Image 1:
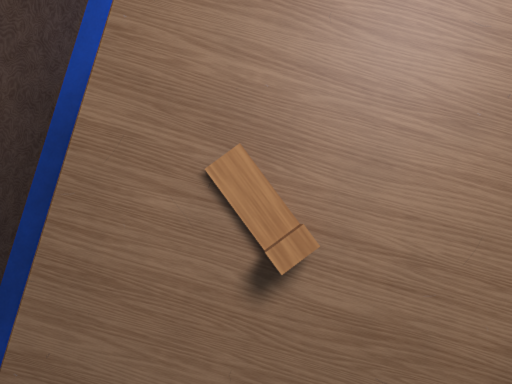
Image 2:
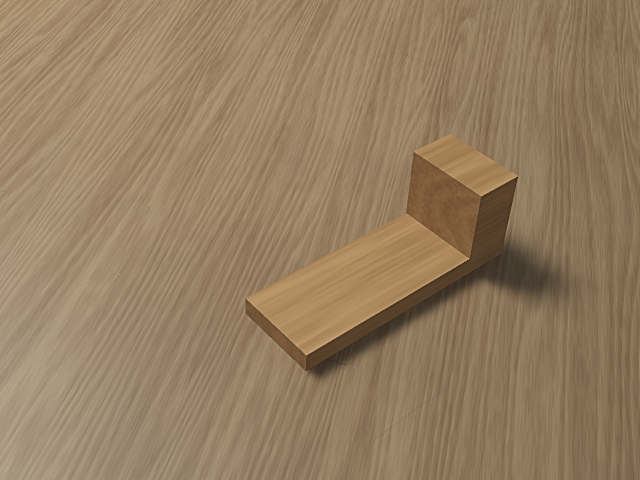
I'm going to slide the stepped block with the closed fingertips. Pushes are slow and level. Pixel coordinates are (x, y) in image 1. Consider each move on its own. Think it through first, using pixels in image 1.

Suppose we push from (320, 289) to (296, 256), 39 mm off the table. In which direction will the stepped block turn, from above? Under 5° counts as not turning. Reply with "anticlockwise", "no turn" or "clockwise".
Center of mass: (272, 224)
Looking along the push, its line passes 1 mm left of the center of mass.
That leaves almost no lever to turn it.
Answer: no turn

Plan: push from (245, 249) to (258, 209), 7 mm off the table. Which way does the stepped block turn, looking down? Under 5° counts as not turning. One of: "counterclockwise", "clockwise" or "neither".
Center of mass: (272, 224)
Looking along the push, its line passes 16 mm left of the center of mass.
Pushing on the left turns it clockwise.
Answer: clockwise

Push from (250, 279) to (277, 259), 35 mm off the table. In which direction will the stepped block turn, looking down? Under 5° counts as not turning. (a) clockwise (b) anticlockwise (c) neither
Center of mass: (272, 224)
Looking along the push, its line passes 27 mm right of the center of mass.
Pushing on the right turns it counterclockwise.
Answer: b
